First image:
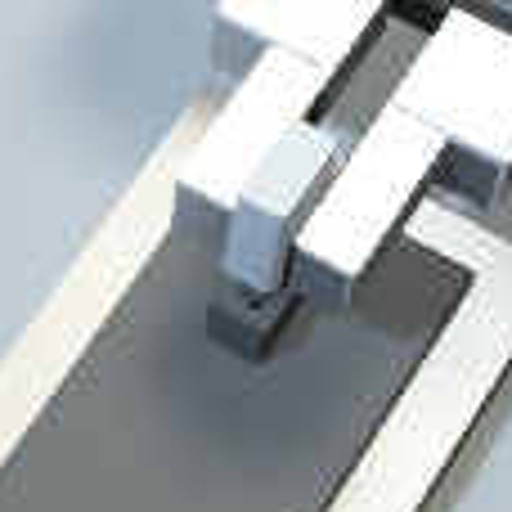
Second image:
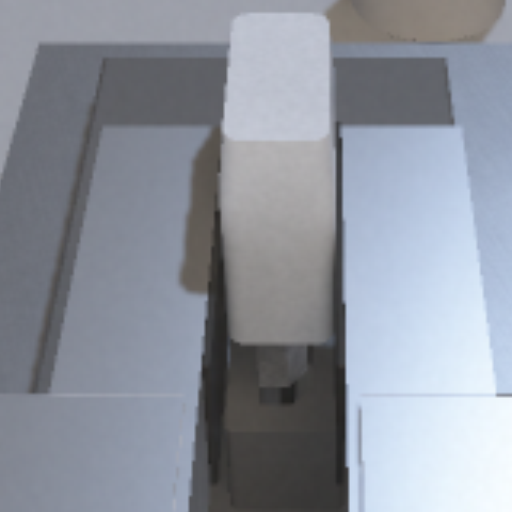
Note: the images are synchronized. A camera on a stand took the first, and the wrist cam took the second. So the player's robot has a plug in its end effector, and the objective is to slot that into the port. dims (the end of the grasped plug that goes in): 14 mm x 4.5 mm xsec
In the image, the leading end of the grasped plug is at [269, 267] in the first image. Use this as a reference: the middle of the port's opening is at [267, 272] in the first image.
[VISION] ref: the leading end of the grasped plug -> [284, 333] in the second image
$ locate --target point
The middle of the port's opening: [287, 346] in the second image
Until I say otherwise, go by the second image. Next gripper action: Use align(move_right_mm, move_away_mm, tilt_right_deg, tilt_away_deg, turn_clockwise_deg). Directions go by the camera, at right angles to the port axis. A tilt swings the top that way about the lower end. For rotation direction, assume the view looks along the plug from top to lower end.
align(0.2, 0.0, 0, 0, 0)
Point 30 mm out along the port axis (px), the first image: [284, 179]
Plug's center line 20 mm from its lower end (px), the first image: [280, 206]
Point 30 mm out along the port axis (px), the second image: [282, 110]
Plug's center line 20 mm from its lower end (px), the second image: [280, 180]
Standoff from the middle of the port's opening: 1.9 mm
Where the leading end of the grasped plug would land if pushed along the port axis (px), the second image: [284, 346]
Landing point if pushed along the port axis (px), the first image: [268, 273]
